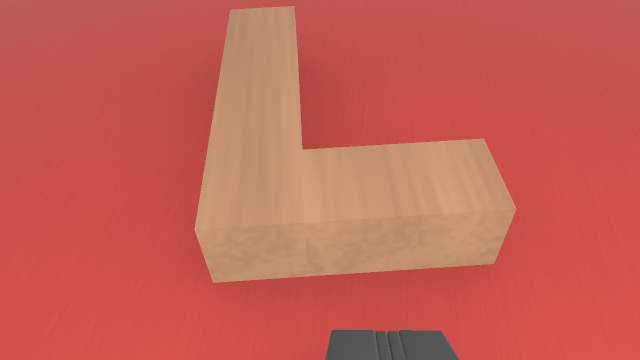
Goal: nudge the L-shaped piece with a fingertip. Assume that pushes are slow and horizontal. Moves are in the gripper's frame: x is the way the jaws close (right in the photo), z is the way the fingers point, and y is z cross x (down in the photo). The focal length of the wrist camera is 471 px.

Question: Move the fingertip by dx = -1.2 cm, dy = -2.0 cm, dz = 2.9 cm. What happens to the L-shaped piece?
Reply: It slides along with almost no turn.
